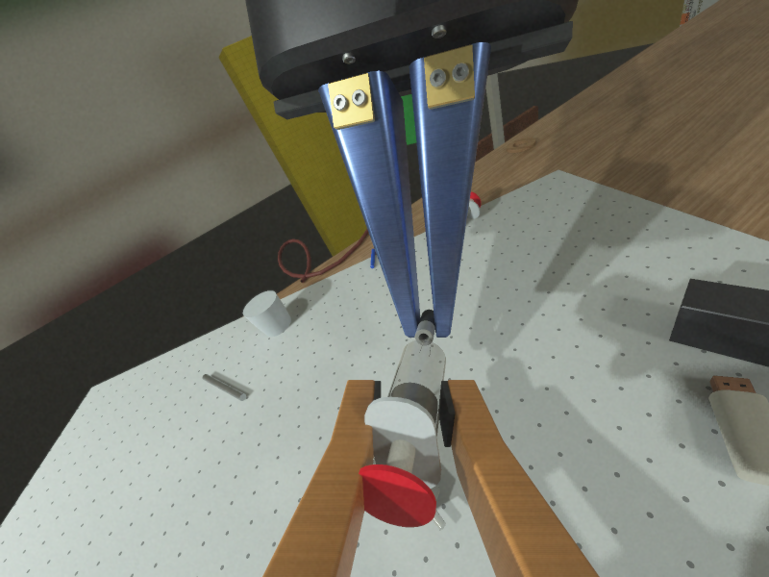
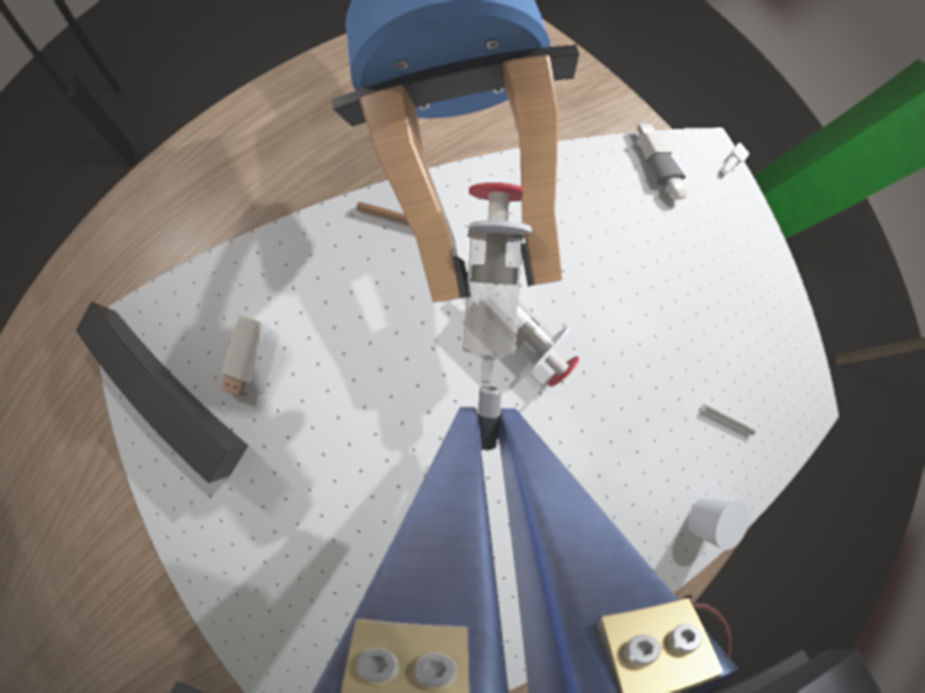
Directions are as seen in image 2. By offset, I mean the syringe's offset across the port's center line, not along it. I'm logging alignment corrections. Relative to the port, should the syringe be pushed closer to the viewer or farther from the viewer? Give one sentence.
It should be pushed closer to the viewer.
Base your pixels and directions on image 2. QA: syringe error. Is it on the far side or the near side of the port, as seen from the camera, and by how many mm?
Far side, 1 mm
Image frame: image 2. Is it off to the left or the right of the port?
left
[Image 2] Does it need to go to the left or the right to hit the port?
right
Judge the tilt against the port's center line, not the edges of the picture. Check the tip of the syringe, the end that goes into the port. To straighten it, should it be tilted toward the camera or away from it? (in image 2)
Away from it
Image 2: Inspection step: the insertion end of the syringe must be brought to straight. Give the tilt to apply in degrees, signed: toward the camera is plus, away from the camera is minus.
-5°
